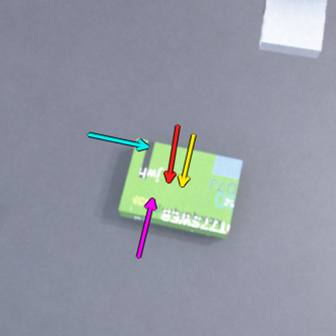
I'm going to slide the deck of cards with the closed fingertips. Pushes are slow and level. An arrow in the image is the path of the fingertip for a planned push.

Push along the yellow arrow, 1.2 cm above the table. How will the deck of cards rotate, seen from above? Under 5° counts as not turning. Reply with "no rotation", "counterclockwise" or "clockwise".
no rotation
